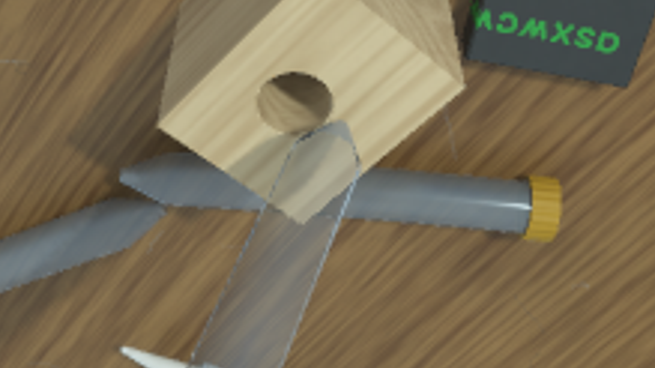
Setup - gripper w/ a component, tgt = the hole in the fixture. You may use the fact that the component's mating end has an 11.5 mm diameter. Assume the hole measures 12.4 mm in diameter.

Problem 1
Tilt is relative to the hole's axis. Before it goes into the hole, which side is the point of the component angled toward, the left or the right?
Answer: It's angled toward the right.
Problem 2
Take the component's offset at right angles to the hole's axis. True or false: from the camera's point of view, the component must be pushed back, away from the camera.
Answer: False
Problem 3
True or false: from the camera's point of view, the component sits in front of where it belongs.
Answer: False
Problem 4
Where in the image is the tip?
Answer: [340, 127]
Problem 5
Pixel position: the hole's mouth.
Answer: [294, 104]
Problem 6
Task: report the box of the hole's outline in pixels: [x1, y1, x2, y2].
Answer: [257, 73, 331, 135]
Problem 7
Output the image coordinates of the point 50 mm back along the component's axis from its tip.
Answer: [251, 329]
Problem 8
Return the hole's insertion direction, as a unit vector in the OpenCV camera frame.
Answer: [0.00, -0.76, 0.65]
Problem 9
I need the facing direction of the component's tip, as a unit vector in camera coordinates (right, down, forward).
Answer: [0.25, -0.73, 0.64]
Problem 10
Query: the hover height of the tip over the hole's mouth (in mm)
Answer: 1.6 mm
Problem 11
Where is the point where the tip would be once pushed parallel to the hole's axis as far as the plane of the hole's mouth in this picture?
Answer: [340, 121]
